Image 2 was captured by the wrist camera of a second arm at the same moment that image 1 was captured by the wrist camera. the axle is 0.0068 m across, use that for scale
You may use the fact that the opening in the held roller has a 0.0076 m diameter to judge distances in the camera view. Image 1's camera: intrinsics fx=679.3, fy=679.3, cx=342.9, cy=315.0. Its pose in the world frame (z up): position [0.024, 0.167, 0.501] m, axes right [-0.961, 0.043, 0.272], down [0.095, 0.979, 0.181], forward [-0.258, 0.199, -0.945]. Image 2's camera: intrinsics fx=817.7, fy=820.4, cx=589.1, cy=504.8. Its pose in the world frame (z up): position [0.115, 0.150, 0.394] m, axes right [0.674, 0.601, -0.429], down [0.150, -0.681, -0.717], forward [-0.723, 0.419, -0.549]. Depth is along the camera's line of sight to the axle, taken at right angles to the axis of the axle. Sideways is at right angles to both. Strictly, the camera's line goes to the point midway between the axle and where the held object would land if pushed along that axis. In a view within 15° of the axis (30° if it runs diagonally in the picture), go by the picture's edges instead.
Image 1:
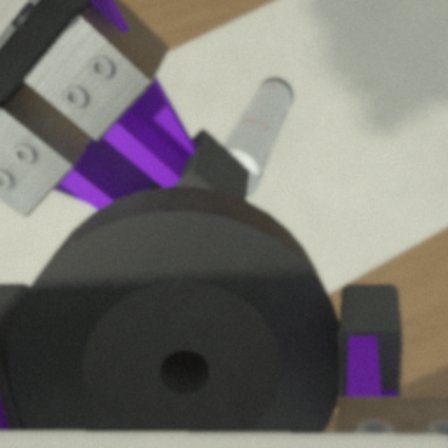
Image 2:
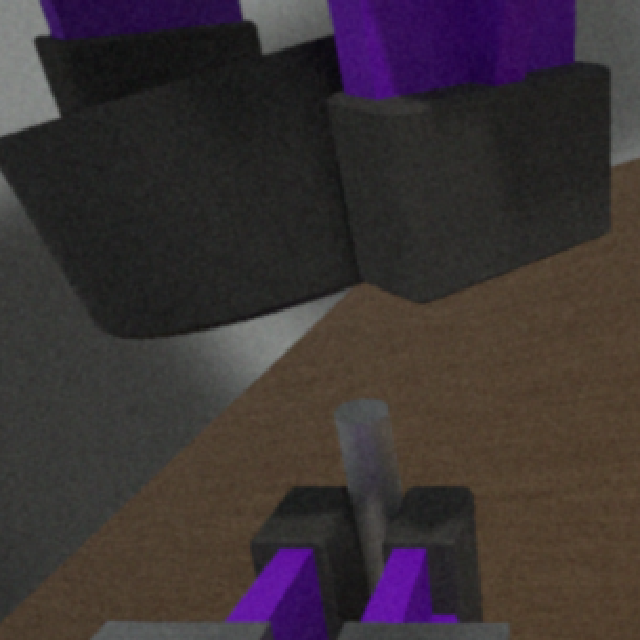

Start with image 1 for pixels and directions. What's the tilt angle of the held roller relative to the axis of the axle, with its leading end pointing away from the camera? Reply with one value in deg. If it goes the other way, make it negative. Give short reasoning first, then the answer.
If it were straight, the held roller would be seen about 34° from end-on
It's seen about 22° from end-on
Its rear end leans 34 - 22 = 12° closer to the camera, so its leading end points farther from the camera
Final answer: 12
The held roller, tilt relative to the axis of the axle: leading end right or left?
left
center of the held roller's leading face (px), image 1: (188, 325)
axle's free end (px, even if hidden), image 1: (184, 271)
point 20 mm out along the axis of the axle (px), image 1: (159, 319)
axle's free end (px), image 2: (361, 411)
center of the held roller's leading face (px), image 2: (319, 245)
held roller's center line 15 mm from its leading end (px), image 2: (260, 109)
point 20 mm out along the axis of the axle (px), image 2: (332, 255)
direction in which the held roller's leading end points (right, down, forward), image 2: [0.25, 0.81, 0.53]
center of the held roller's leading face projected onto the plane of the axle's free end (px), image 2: (348, 395)
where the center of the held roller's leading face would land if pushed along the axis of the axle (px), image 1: (209, 277)
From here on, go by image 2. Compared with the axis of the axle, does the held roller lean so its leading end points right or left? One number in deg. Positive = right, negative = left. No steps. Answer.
13
